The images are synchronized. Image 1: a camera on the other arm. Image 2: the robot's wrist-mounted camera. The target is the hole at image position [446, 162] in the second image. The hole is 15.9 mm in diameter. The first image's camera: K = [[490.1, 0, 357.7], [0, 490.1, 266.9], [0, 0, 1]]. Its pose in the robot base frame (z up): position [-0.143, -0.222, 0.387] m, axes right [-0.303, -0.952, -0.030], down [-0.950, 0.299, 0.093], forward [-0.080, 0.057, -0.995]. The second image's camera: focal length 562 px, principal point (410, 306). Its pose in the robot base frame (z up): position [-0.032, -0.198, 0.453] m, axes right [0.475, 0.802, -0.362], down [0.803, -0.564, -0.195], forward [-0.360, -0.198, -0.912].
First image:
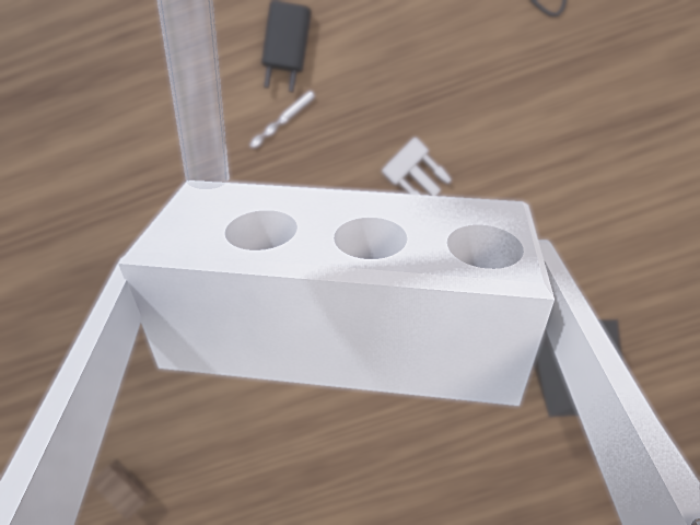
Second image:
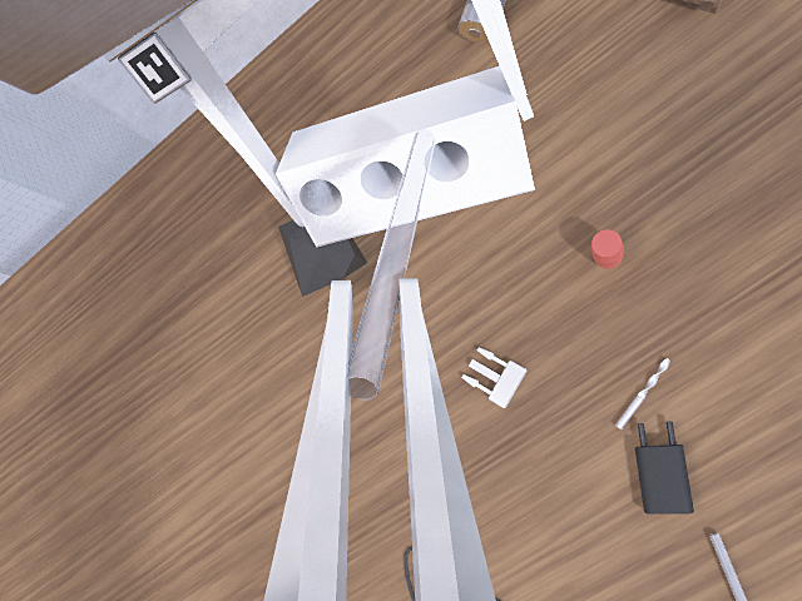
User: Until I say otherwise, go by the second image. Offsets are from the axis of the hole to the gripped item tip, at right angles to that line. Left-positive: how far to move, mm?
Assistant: -7.2 mm

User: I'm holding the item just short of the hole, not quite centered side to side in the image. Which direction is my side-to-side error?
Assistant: Leftward.

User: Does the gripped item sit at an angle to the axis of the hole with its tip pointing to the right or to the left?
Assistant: right

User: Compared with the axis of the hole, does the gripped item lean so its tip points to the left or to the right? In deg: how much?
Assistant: right, 6°

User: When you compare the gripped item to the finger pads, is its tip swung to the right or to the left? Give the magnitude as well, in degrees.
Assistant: right, 11°

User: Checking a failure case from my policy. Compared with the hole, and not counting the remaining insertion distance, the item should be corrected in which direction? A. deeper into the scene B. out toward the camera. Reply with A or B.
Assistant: A

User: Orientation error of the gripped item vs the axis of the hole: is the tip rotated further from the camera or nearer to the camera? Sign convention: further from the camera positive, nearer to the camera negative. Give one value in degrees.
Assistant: 0
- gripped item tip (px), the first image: (207, 178)
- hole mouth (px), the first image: (261, 229)
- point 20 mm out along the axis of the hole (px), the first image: (248, 144)
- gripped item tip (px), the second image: (424, 139)
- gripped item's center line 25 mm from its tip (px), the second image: (413, 183)
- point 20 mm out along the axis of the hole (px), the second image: (447, 192)
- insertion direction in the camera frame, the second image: [0.03, -0.68, 0.73]
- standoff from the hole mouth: 24.1 mm
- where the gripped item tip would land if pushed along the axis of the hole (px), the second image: (425, 104)
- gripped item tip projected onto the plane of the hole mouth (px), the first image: (232, 294)

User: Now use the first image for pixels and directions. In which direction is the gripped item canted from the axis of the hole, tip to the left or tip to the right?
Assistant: left
